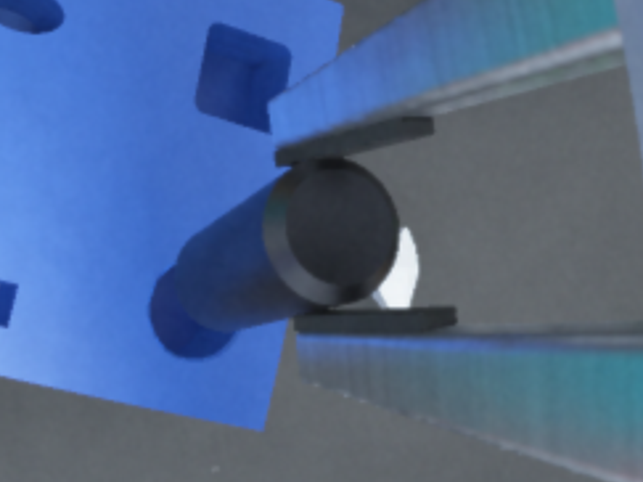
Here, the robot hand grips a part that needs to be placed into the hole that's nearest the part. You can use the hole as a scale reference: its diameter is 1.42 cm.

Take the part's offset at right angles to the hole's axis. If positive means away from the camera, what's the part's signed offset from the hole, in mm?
-3.3 mm
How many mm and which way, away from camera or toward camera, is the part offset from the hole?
3.3 mm toward the camera.
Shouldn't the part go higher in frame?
No
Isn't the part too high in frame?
Yes
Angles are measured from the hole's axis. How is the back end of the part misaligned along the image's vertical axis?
Tilted up
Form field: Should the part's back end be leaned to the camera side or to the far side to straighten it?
The back end should be leaned 9° to the far side.
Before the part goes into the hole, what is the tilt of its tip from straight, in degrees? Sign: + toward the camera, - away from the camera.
-9°
